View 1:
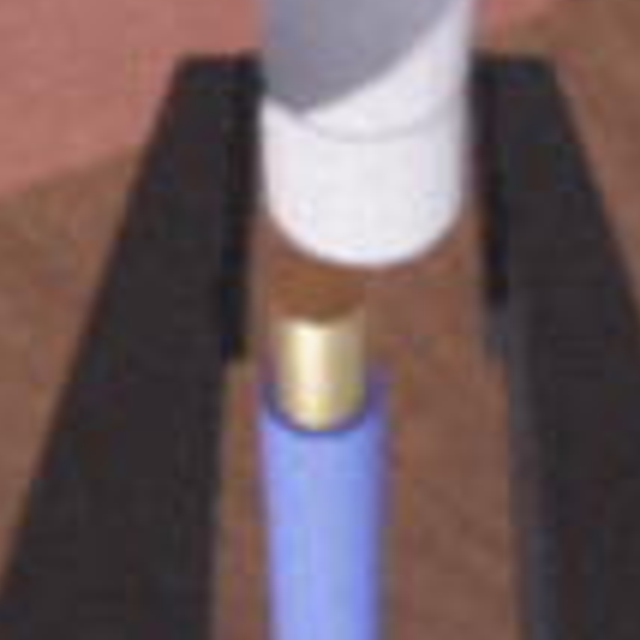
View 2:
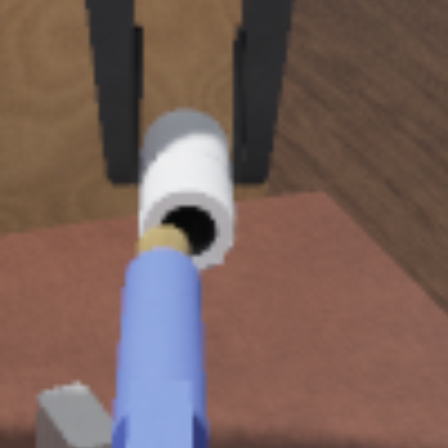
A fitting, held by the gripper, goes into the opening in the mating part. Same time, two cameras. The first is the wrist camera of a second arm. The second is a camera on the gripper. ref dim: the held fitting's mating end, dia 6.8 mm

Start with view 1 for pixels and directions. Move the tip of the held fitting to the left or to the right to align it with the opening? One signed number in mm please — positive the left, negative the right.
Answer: -3.3

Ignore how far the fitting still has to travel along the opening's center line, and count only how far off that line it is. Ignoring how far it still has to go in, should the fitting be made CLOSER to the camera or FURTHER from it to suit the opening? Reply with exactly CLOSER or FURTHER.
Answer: FURTHER

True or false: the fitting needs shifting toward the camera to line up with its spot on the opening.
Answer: False

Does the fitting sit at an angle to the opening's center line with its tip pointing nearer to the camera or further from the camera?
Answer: further
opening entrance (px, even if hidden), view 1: [364, 185]
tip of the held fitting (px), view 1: [318, 292]
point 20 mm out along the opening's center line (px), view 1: [364, 345]
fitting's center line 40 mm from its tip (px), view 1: [324, 584]
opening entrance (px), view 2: [187, 231]
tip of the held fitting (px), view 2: [163, 249]
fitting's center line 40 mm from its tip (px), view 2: [160, 389]
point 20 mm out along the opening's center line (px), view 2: [190, 302]
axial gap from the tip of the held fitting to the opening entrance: 9.7 mm
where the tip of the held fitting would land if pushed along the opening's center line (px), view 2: [163, 216]
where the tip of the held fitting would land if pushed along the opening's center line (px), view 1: [315, 211]
